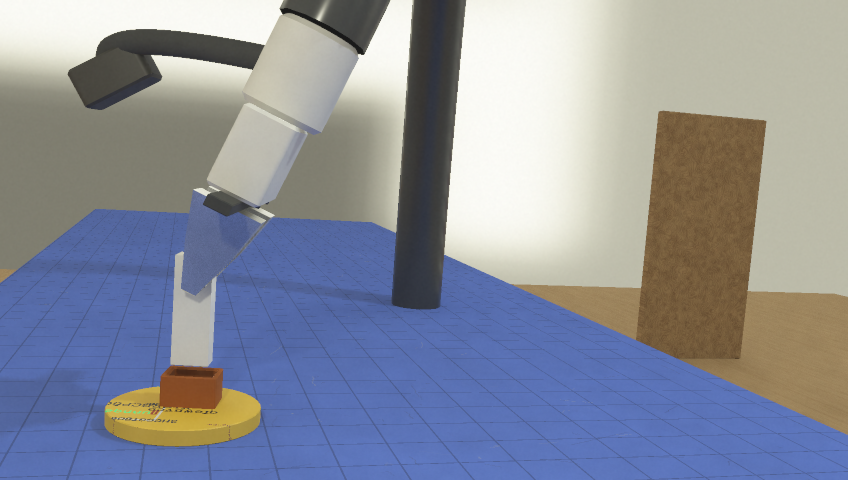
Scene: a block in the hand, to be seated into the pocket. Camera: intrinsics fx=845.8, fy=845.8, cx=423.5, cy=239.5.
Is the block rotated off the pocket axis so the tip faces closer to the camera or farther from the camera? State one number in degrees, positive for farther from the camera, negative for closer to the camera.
-0.3
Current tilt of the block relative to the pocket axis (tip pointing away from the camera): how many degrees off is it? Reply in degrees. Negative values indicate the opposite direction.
-0.3
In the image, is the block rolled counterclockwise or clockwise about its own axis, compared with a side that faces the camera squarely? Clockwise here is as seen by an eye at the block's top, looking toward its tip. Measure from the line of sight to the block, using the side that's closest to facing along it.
Clockwise
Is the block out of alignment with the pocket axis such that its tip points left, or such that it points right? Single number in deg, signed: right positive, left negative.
-0.1
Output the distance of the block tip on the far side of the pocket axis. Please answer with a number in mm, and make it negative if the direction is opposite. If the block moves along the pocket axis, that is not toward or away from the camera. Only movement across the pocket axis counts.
0.9
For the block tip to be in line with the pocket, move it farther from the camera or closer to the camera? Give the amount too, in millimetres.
Closer, 0.9 mm
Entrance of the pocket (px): (192, 372)
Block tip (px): (191, 363)
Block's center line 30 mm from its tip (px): (194, 307)
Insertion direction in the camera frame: [-0.07, 0.99, 0.10]
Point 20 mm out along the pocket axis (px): (194, 334)
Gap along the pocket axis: 4.4 mm
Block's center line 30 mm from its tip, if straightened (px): (194, 307)
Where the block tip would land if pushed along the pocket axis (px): (191, 371)
